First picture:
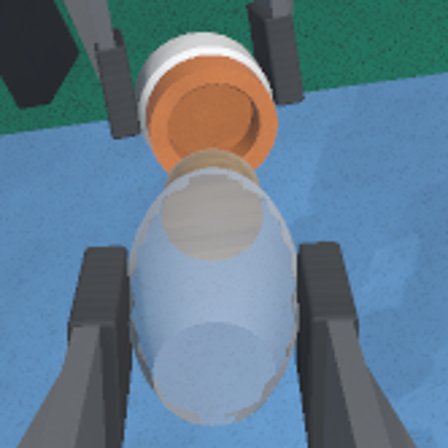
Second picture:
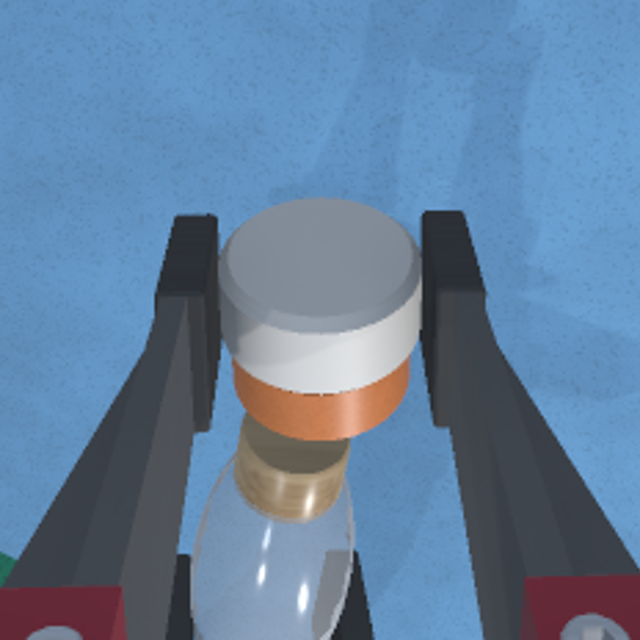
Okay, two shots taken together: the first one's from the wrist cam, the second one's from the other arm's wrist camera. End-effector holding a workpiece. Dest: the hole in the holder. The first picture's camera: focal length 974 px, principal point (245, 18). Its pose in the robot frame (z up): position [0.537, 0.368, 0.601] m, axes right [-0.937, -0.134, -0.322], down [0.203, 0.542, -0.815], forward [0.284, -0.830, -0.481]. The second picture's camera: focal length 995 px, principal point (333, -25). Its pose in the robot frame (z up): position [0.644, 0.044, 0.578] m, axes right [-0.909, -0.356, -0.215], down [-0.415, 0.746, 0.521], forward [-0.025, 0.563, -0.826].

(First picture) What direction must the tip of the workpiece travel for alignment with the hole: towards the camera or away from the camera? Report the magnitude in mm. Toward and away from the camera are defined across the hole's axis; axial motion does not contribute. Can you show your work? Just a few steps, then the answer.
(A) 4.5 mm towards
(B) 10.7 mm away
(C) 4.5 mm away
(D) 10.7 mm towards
The first picture: tip at (212, 190), hole at (214, 128)
The second picture: tip at (296, 429), hole at (321, 368)
Let g be the gap along the axis, d the offset away from the first picture's camera, and s the offset to the right in the first picture
s ≈ -5.7 mm
In the first picture it looks 12.2 mm out along the axis: 0.42 g + 0.91 d + 0.03 s = 12.2
In the second picture it looks 10.4 mm out along the axis: 0.72 g - 0.68 d + 0.14 s = 10.4
Solving: g = 19.8 mm, d = 4.5 mm
Final answer: A
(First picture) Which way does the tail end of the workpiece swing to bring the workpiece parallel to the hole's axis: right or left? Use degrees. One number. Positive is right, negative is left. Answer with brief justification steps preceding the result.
Tip at (212, 190)
50 mm back along its center line: (213, 327)
If it were straight, that would be at (261, 322)
The difference has a component of 46.1 px left
At about 5.96 px/mm, that's 46.1 / 5.96 = 7.7 mm
Its tail end leans asin(7.7 / 50) = 9° that way, so its tip points right
Final answer: 9
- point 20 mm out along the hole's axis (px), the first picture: (230, 164)
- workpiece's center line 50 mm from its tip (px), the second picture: (261, 613)
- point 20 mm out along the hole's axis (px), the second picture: (322, 453)
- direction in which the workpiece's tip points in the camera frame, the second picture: [0.16, -0.92, -0.37]
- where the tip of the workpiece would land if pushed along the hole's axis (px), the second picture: (294, 346)
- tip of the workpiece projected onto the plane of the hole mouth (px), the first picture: (198, 153)
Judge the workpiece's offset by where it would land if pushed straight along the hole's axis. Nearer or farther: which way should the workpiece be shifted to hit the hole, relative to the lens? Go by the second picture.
Nearer
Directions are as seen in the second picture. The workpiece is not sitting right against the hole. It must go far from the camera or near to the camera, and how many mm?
Near to the camera, by 5.6 mm.
